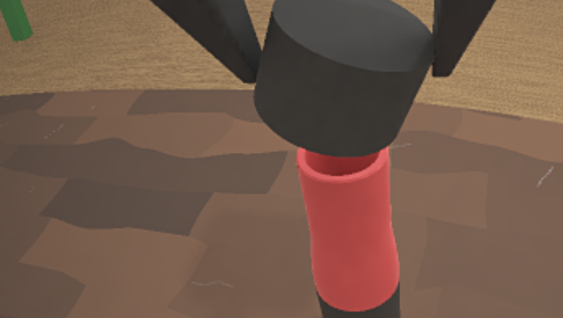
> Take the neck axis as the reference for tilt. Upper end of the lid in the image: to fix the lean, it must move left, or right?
left
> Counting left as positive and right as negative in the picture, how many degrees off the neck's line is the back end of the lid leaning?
-19.7°
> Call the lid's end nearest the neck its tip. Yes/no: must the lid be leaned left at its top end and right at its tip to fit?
yes
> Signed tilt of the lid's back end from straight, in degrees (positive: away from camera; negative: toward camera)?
-7.0°
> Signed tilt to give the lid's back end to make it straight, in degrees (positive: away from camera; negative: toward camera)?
+7.0°
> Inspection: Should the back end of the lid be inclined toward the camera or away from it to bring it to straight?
The back end should be inclined 7.0° away from the camera.
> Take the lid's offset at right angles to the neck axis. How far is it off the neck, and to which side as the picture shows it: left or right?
1 mm to the left
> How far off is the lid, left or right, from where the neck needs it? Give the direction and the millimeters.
1 mm left
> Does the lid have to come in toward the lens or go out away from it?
out
